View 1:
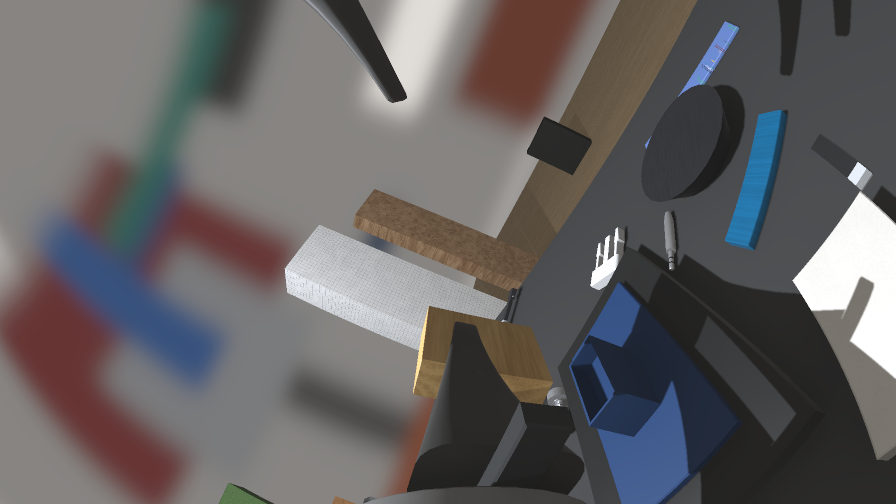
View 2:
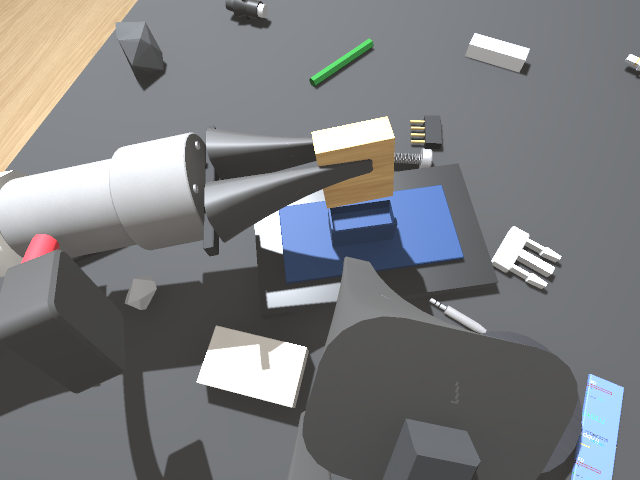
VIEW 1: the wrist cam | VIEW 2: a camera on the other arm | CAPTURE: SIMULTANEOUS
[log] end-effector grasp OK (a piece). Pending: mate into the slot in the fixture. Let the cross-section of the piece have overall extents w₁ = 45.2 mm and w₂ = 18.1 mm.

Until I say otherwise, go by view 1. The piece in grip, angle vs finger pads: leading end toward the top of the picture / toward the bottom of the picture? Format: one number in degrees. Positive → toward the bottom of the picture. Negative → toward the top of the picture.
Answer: 0
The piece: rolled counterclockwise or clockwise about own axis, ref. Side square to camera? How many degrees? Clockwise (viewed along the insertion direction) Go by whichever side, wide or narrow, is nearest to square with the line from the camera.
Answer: clockwise, 33°
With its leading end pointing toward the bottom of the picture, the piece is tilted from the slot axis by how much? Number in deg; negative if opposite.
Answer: -9
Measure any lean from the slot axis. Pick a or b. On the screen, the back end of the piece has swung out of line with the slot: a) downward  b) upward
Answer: a
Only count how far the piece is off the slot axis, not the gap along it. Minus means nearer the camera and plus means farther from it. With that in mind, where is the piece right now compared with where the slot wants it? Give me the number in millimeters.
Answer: -3.4 mm
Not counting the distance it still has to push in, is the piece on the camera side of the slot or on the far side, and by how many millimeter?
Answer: On the camera side, 3.4 mm.
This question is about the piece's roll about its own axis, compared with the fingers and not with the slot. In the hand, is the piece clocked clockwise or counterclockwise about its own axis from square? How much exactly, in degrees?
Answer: 0°
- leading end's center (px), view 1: (534, 367)
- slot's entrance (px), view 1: (589, 377)
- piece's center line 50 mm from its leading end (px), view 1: (428, 347)
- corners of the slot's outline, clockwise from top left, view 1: (588, 338), (614, 391), (590, 422), (570, 365)
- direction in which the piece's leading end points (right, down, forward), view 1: [0.97, 0.23, 0.06]
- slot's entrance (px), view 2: (362, 215)
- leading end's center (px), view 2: (357, 192)
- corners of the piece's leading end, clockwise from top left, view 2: (323, 188), (387, 175), (393, 195), (327, 208)
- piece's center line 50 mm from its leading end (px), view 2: (352, 138)
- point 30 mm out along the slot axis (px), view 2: (364, 195)
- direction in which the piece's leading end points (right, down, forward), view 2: [0.14, 0.51, 0.85]
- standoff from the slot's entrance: 32.1 mm
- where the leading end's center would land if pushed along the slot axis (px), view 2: (355, 213)
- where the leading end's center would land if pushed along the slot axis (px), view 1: (590, 385)
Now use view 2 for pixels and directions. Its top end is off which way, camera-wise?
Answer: Away from the camera.
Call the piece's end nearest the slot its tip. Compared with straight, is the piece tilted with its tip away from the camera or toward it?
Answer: It's tilted with its tip toward the camera.
